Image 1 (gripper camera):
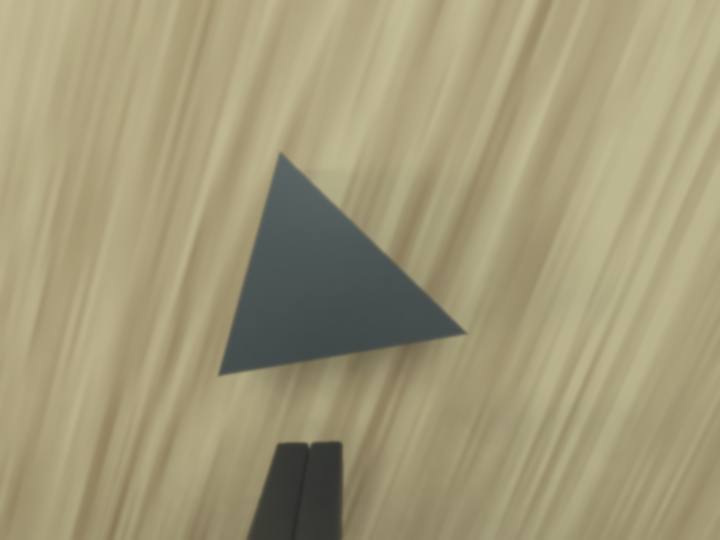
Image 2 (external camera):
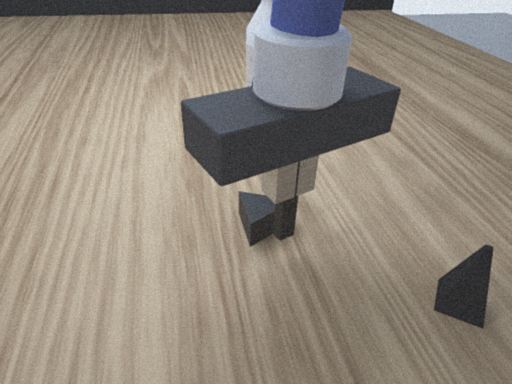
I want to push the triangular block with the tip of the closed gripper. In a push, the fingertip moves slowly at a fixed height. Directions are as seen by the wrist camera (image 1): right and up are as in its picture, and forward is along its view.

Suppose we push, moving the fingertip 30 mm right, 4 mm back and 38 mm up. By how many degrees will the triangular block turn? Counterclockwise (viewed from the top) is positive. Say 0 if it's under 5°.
26

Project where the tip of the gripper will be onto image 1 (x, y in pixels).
(435, 303)

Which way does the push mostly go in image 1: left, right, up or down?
up
